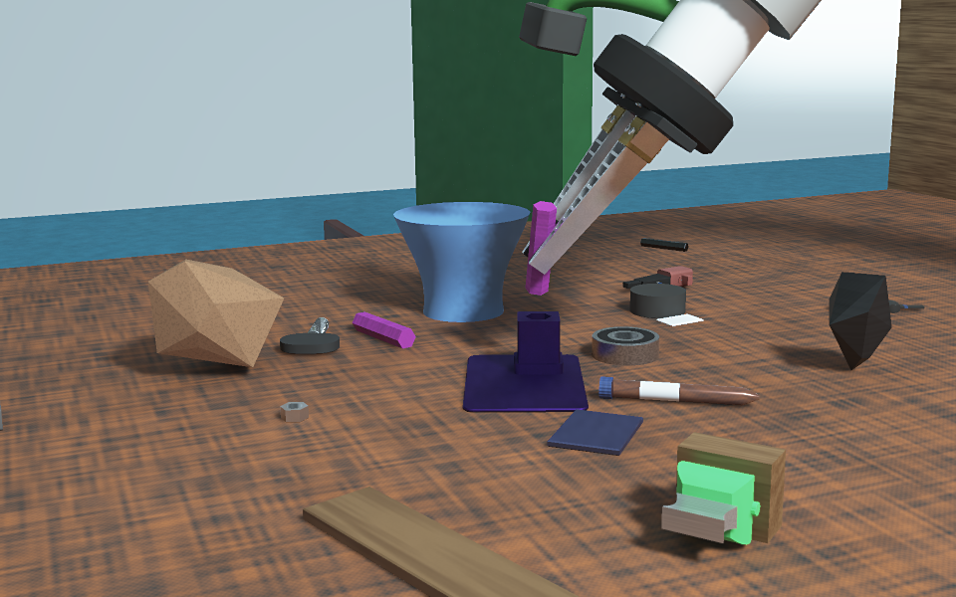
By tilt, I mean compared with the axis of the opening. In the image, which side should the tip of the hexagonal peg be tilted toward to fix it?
Right
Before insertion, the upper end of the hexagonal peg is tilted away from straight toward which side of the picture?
Right
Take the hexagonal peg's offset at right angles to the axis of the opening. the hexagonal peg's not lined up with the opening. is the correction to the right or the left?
to the right
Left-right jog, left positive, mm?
-1.0 mm
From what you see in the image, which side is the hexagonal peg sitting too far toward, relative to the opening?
The left
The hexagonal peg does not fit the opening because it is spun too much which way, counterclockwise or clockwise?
clockwise
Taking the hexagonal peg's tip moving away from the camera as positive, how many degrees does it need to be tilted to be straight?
-16°
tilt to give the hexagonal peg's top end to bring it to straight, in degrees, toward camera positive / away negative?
-16°
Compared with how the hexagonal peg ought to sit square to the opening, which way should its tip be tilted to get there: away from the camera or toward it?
Toward it
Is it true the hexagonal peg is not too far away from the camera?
No
